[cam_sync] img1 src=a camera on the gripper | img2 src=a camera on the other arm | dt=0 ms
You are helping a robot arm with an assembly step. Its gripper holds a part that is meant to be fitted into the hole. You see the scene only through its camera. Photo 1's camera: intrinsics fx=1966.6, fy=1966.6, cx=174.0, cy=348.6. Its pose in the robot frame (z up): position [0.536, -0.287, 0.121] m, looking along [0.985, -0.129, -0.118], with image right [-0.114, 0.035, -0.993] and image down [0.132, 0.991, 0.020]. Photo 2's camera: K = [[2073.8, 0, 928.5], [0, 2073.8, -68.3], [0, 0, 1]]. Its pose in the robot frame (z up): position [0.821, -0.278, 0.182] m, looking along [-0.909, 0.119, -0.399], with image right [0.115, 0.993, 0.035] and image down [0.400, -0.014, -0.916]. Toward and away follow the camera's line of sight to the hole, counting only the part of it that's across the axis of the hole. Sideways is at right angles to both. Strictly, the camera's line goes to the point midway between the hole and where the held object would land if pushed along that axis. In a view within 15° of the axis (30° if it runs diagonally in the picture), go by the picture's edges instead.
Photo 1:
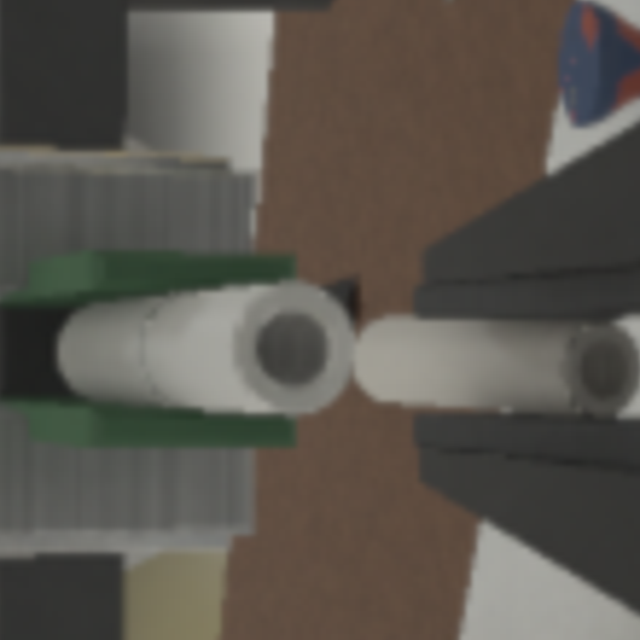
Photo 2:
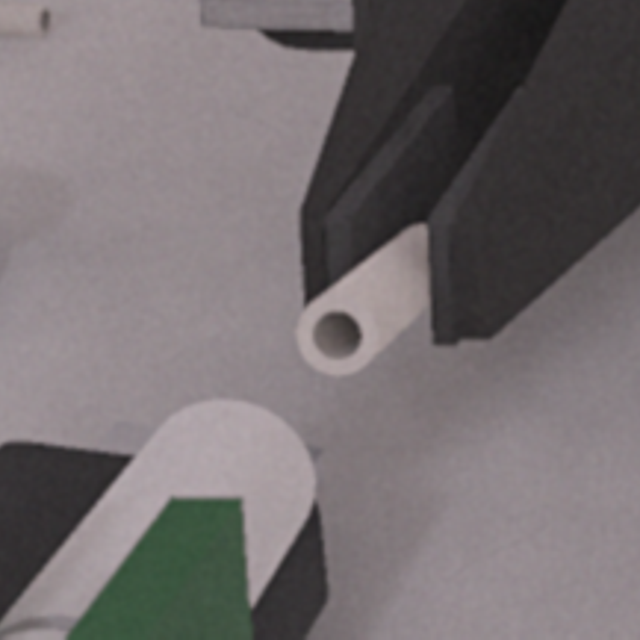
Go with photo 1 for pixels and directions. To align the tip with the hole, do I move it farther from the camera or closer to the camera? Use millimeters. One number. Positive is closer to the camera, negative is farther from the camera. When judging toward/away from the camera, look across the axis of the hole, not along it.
-0.8
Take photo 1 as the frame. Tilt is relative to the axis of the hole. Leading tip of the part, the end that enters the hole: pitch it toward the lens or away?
Away
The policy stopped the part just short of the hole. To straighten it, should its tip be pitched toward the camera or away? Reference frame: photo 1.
Its tip should be pitched away from the camera.
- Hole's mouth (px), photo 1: (295, 348)
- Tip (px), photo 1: (389, 359)
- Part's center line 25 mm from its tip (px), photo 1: (597, 369)
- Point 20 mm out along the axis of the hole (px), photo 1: (389, 347)
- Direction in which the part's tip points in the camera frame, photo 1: [-0.44, -0.02, 0.90]
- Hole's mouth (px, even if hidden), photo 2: (231, 475)
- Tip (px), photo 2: (337, 335)
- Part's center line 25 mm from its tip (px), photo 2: (425, 260)
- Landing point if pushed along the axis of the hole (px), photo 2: (245, 465)
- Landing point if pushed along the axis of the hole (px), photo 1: (287, 360)
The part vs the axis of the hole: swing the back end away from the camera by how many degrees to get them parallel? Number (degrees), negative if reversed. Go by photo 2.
-6
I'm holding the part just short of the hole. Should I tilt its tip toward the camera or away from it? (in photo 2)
Away from the camera.
